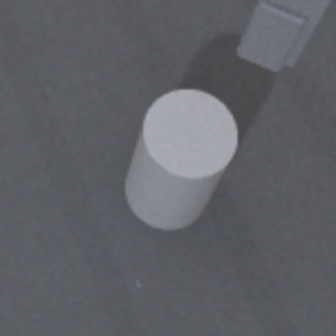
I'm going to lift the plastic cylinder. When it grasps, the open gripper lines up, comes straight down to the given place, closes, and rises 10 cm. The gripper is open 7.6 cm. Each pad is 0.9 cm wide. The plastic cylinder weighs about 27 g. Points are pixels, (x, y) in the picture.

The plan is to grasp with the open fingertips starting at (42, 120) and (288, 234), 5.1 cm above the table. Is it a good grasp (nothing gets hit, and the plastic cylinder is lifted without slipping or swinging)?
No
